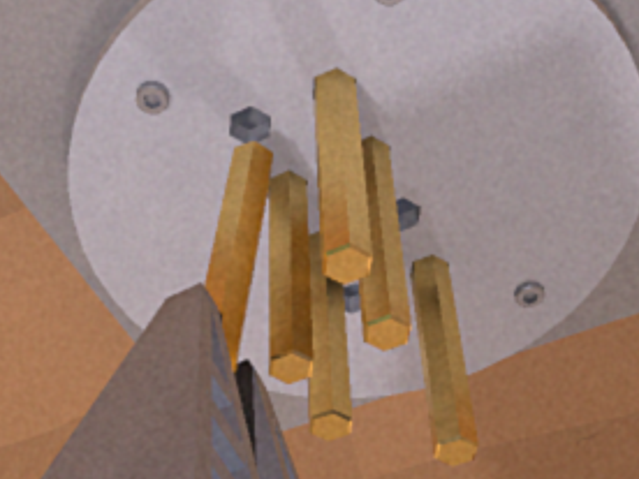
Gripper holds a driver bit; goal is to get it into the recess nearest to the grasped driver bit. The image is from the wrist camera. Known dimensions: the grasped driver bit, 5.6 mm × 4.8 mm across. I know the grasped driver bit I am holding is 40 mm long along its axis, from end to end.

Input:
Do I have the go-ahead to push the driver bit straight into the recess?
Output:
No. Swing the driver bit's rear end 6° to the right and 3° toward the viewer, pivoting on its tip. Then guide it straight in.
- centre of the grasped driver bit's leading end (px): (253, 157)
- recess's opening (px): (250, 126)
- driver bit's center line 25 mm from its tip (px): (225, 301)
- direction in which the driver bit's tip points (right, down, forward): [0.14, -0.75, 0.64]
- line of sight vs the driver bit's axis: 38°
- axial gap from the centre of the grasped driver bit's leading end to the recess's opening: 6.3 mm
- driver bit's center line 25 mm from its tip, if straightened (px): (251, 292)
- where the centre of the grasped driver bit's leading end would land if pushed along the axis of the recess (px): (253, 128)
